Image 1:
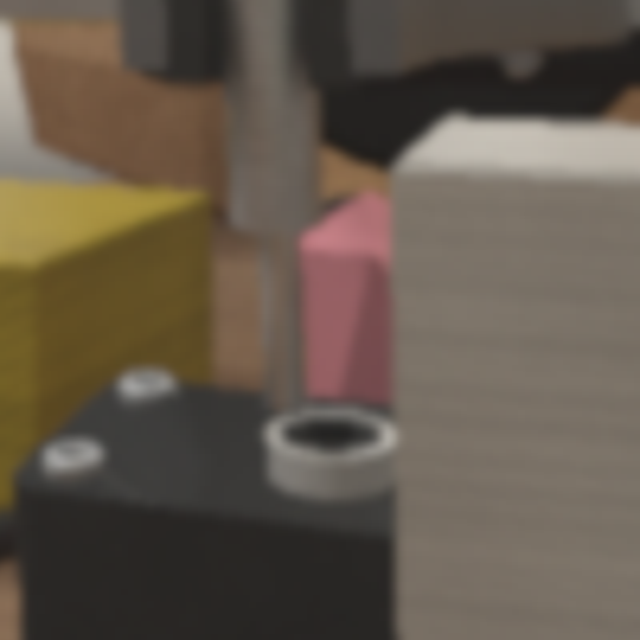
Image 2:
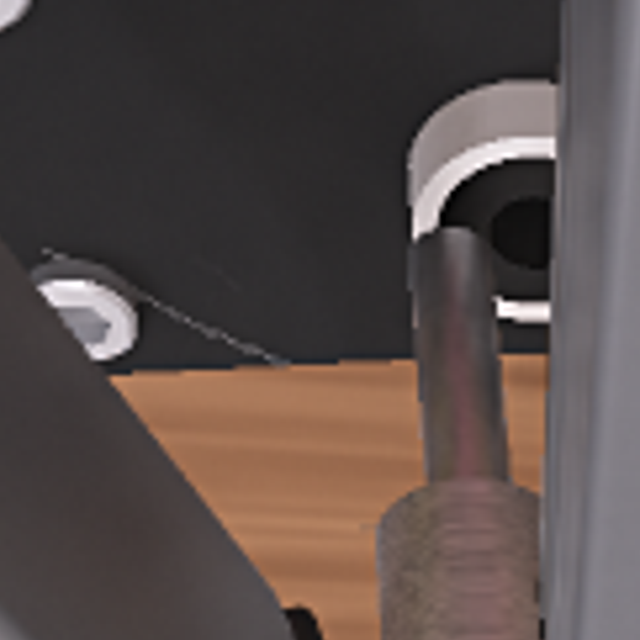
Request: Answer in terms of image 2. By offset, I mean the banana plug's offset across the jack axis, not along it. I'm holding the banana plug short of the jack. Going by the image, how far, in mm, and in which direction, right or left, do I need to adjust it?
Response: 4.3 mm, right

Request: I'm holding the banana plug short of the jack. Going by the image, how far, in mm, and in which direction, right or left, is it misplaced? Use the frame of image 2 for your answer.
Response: 4.3 mm, left

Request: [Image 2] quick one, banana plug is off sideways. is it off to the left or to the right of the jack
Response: to the left
